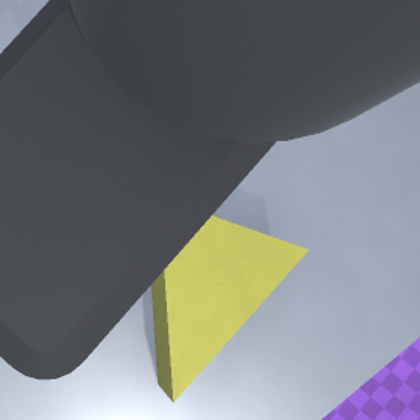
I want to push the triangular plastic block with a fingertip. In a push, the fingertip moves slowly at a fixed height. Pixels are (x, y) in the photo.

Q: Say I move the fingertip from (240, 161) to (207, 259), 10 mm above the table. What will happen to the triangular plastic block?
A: It slides along with almost no turn.

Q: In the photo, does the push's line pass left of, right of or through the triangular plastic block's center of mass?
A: Through it

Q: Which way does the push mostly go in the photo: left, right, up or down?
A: down
